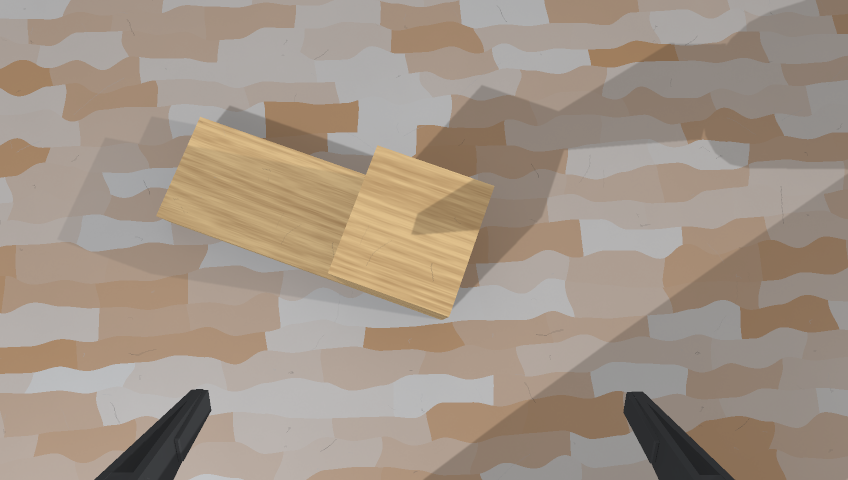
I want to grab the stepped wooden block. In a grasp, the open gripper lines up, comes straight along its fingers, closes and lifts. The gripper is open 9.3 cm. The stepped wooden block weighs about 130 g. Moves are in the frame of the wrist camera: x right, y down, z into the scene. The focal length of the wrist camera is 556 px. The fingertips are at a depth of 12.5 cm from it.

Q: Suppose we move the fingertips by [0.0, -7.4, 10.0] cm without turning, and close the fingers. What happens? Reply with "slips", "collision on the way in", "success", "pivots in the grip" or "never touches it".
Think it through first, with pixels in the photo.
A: Open fingertips: [304, 146] and [534, 148]
Their height above the table: 4.5 cm
Way in: clear.
The fingers overlap it by 2.5 cm from their tips.
They meet a corner or a slope.
That's too steep for friction to hold.
Answer: slips
